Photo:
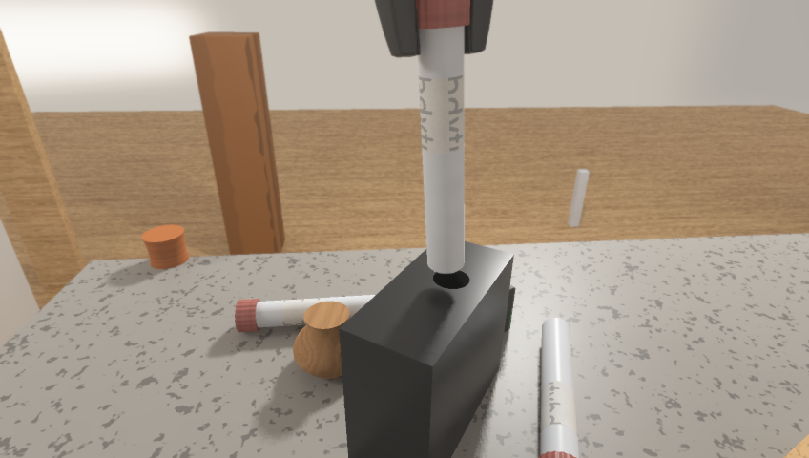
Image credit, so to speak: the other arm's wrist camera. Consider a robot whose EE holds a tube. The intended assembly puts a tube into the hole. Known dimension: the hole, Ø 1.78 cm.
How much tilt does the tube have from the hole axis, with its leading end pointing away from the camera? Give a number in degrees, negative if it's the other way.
2
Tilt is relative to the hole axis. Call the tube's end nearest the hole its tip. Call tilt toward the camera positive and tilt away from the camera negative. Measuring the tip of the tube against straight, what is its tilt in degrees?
-2°
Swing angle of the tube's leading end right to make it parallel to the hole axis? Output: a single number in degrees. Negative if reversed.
-4
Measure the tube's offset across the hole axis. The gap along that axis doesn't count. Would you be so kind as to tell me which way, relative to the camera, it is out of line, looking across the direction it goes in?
Toward the camera
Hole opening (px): [451, 278]
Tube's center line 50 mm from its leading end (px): [443, 162]
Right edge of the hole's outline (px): [469, 280]
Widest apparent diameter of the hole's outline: 37 px
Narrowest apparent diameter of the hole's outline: 20 px
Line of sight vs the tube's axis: 57°
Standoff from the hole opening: 9.6 mm
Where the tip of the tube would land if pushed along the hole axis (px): [445, 281]
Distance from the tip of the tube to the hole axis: 4.3 mm
